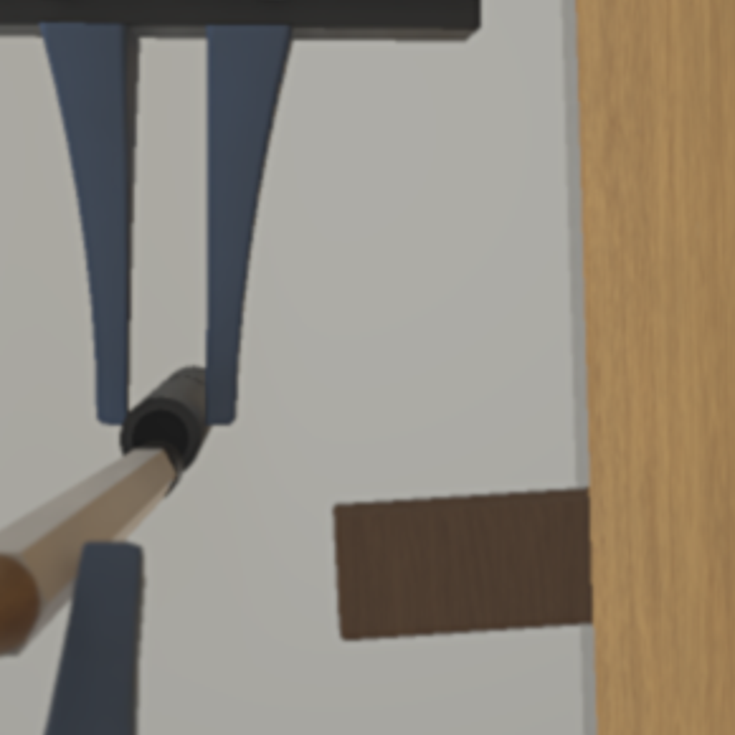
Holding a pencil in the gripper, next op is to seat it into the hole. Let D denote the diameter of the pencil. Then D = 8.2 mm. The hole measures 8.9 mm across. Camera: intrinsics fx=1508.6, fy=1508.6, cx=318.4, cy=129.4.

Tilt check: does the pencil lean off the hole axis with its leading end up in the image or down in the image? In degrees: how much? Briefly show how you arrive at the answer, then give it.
Leading end at (157, 467)
50 mm back along its center line: (119, 498)
If it were straight, that would be at (120, 521)
The difference has a component of 23.1 px up in the image
At about 8.43 px/mm, that's 23.1 / 8.43 = 2.7 mm
Its rear end leans asin(2.7 / 50) = 3° that way, so its leading end points down in the image
Answer: 3 degrees down
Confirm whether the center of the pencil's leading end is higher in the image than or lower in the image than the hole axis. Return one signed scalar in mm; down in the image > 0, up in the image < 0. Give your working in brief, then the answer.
Leading end at (157, 467), hole at (160, 438)
Gap along the axis ≈ 3.0 mm
Pushed straight in, it lands at (159, 464)
Its miss has a component of 26.0 px down in the image
Scale that way ≈ 6.51 px/mm
Offset = 26.0 / 6.51 = 4.0 mm
Answer: 4.0
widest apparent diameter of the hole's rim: 58 px
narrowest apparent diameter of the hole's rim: 57 px
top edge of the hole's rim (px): (160, 409)
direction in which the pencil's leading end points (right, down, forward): [-0.01, 0.15, 0.99]
